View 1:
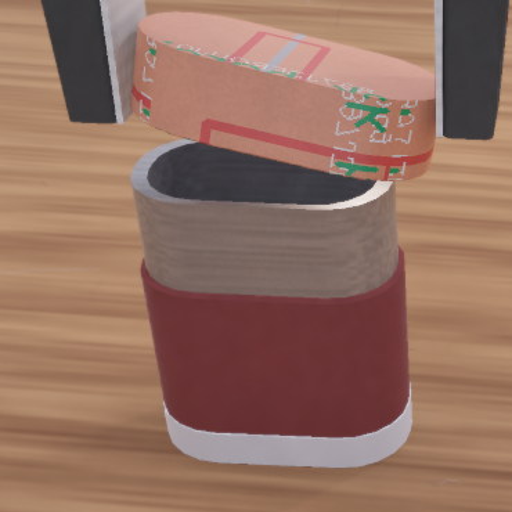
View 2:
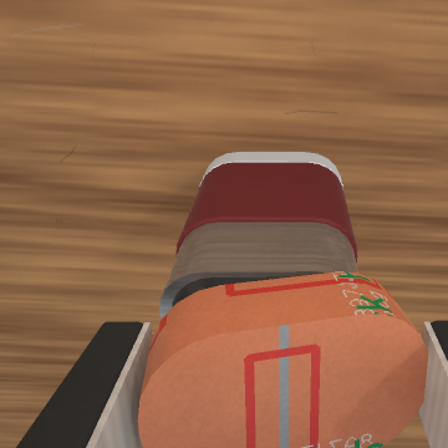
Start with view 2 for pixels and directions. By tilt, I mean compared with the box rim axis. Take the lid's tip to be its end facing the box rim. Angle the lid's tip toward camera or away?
toward
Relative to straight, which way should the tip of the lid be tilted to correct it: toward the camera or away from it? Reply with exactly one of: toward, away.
toward
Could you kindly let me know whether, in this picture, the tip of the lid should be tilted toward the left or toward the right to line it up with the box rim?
The tip should be tilted toward the right.
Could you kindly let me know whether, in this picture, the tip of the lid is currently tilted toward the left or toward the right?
The tip is tilted toward the left.
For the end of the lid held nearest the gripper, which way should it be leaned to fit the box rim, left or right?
left
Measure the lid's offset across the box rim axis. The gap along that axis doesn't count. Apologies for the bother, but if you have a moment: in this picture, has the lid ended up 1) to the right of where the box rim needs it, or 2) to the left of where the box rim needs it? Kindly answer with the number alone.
1
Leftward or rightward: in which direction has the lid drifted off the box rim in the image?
Rightward
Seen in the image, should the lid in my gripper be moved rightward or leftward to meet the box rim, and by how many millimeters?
Leftward, 3.9 mm
